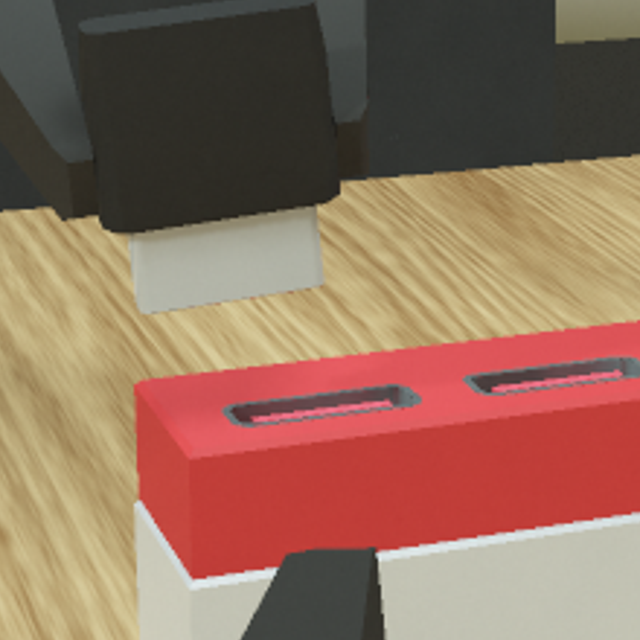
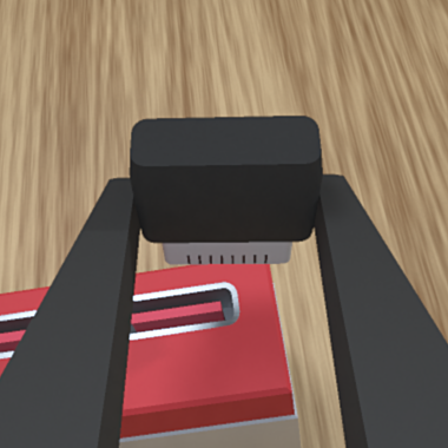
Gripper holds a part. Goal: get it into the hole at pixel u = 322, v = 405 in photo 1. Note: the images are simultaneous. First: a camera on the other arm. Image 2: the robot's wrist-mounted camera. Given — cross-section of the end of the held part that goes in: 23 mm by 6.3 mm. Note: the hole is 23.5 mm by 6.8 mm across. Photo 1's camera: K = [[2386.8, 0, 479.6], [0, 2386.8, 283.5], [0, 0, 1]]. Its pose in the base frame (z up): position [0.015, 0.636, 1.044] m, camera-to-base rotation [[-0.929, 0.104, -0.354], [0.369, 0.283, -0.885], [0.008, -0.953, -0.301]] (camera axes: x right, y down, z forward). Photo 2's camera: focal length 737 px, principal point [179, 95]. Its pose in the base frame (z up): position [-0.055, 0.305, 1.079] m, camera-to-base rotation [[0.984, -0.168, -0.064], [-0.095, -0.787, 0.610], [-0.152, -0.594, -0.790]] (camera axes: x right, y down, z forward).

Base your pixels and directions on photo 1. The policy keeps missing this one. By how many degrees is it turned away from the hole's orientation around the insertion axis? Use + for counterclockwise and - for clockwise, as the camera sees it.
-6°
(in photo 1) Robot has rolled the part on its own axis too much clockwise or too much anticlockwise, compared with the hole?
clockwise
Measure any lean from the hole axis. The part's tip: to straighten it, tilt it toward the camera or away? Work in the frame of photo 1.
Toward, by 2°.
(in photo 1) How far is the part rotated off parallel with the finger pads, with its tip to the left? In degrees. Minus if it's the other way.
0
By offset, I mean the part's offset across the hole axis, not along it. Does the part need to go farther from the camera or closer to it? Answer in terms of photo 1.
Farther from the camera, by 7 mm.
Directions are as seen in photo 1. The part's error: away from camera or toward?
Toward the camera.
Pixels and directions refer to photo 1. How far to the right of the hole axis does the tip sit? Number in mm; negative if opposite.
-11
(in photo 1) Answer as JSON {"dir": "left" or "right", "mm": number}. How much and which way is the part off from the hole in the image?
{"dir": "left", "mm": 11}
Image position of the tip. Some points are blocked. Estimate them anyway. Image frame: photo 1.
[230, 293]
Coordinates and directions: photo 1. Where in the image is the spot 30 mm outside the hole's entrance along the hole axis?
[319, 179]
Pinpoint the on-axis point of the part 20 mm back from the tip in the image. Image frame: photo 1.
[212, 138]
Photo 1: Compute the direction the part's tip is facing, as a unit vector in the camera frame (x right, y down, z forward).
[0.08, 0.94, 0.34]
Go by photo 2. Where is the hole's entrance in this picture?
[175, 311]
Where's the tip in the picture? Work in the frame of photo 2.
[227, 248]
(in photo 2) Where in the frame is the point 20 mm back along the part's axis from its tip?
[225, 193]
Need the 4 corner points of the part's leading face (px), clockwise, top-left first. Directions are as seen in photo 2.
[165, 234], [288, 232], [291, 264], [164, 265]
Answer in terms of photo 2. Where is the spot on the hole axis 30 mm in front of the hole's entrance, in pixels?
[147, 246]
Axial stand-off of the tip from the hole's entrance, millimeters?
17 mm
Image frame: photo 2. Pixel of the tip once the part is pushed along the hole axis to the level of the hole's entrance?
[235, 285]
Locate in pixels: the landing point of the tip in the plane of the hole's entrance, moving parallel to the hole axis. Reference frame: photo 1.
[233, 426]
